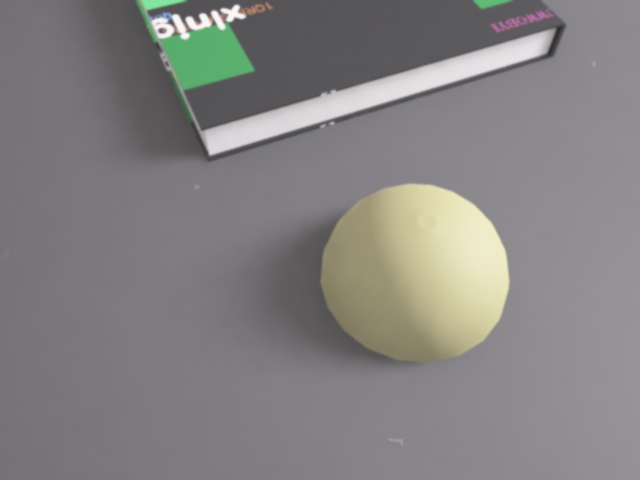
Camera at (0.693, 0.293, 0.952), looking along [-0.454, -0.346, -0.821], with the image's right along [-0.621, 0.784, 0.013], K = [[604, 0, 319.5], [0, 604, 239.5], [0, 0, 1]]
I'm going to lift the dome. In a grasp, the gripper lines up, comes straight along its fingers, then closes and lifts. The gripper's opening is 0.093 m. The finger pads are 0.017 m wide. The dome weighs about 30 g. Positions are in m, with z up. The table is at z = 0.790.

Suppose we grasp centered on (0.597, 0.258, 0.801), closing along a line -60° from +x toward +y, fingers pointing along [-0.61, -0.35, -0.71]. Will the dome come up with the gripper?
No.
